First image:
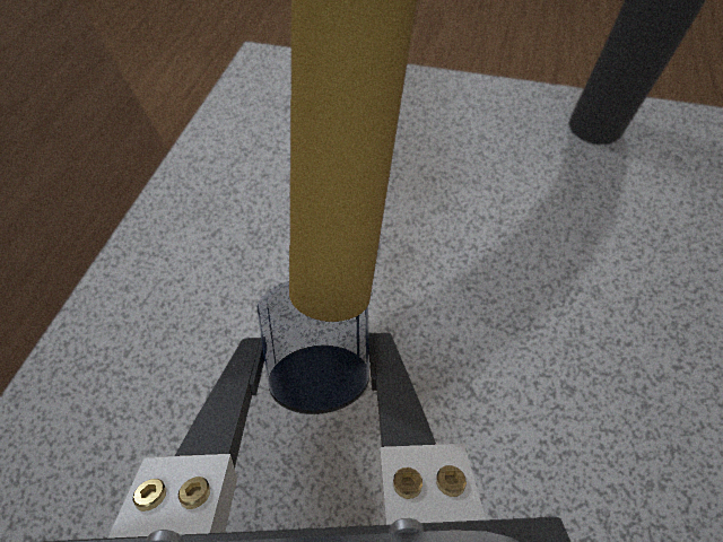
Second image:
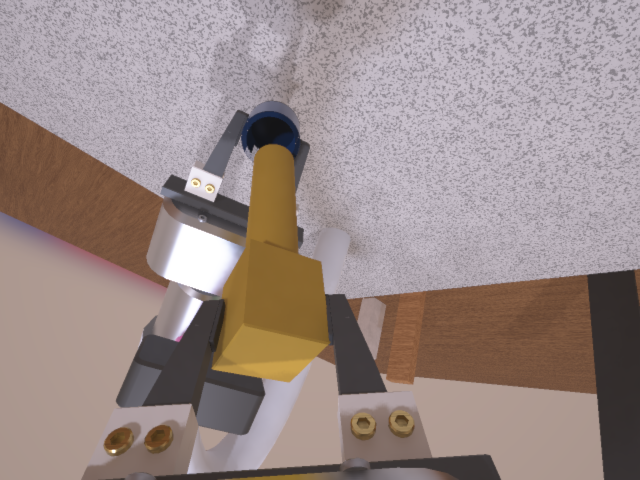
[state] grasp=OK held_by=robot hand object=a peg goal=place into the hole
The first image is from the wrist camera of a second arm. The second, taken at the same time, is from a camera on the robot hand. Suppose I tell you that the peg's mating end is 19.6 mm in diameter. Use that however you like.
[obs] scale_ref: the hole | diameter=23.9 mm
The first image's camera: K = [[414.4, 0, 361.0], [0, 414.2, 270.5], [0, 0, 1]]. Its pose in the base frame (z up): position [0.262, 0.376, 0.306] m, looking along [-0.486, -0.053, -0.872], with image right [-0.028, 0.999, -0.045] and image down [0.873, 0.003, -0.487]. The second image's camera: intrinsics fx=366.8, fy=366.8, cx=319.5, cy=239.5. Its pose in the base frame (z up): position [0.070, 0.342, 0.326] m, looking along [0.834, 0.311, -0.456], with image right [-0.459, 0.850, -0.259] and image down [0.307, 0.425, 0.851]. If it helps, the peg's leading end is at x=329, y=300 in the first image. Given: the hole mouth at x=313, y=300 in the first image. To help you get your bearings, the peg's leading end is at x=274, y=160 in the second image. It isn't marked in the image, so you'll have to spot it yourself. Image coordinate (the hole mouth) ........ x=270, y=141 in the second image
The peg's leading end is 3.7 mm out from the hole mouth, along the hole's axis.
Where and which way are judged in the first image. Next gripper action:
Swing the peg's rear end 6 degrees left and 11 degrees away from the camera, pivoting on its tip. Shift the peg 0.42 cm left and 0.71 cm away from the camera. Then slide it straight in.
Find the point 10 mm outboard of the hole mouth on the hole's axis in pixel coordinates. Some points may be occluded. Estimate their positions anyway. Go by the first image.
x=310, y=265
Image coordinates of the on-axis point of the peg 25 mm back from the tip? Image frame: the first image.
x=337, y=208
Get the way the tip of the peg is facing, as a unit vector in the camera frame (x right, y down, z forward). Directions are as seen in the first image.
[-0.11, 0.81, 0.58]
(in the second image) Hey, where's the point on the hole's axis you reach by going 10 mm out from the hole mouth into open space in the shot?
x=269, y=147
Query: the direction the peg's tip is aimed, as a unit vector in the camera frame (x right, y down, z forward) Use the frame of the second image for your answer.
[-0.08, -0.69, 0.72]
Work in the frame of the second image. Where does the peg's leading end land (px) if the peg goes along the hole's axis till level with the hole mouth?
x=274, y=157
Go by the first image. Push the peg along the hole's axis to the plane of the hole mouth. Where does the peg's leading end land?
x=330, y=312
